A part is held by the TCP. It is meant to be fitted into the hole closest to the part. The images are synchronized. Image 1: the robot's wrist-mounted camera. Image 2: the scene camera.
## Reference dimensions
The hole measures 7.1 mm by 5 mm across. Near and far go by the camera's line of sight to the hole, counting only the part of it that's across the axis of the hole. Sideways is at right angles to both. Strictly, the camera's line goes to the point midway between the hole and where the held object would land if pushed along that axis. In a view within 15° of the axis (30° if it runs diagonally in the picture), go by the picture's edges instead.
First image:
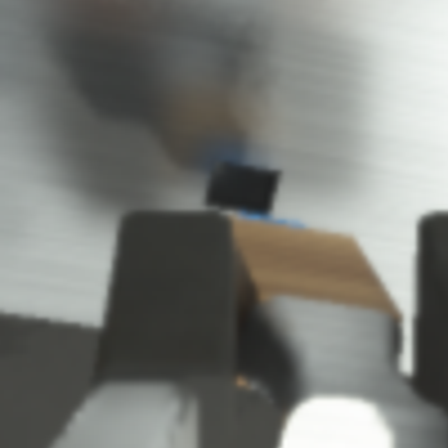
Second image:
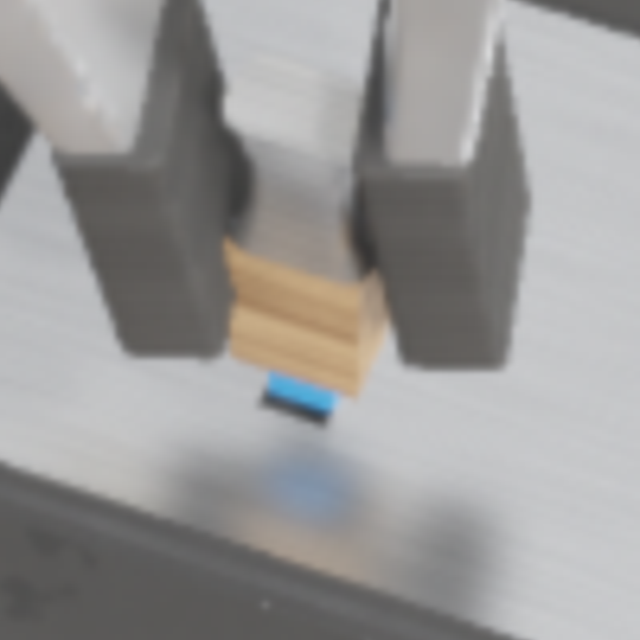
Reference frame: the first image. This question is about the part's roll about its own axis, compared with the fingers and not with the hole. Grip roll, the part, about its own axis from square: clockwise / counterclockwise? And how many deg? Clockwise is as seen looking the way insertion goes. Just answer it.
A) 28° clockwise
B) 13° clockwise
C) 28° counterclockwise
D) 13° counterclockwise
B

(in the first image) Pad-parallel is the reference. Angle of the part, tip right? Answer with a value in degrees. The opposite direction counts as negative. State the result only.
-9

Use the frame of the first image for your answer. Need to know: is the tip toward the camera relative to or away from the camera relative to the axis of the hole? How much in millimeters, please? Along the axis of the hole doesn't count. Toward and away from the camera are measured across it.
Away, 3.1 mm

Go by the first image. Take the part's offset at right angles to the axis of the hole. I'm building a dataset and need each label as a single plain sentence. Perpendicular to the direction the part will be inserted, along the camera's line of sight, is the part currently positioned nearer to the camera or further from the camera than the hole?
It is positioned further from the camera.
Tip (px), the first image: (266, 237)
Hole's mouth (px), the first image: (242, 188)
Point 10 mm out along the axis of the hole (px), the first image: (258, 223)
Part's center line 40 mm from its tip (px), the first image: (357, 427)
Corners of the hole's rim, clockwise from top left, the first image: (214, 160), (280, 172), (269, 216), (204, 205)
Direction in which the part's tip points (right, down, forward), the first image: [-0.15, -0.28, 0.95]
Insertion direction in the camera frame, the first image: [-0.15, -0.28, 0.95]
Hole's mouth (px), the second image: (301, 395)
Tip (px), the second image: (309, 384)
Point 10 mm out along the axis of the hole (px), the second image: (300, 341)
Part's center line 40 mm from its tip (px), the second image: (308, 142)
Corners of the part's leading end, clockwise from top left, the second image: (286, 355), (350, 376), (333, 414), (269, 392)
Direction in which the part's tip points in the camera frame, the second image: [-0.03, 0.45, 0.89]
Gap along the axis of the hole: 6.9 mm
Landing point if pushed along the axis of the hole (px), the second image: (310, 421)
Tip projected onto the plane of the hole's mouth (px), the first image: (254, 213)
